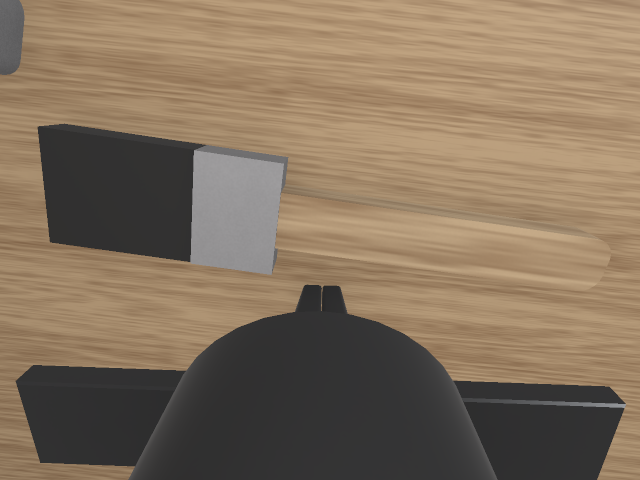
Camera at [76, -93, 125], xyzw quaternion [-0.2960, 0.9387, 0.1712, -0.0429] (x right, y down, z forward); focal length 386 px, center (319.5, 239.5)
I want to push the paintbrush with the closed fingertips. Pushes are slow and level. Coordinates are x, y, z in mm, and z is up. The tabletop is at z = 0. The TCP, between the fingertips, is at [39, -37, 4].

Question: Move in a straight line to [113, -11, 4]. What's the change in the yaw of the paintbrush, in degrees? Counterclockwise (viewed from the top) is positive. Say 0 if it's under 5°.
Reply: 0

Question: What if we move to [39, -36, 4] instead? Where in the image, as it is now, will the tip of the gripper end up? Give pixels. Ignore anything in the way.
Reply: [319, 301]

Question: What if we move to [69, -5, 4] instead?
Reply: [202, 320]

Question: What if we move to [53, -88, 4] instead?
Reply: [380, 157]
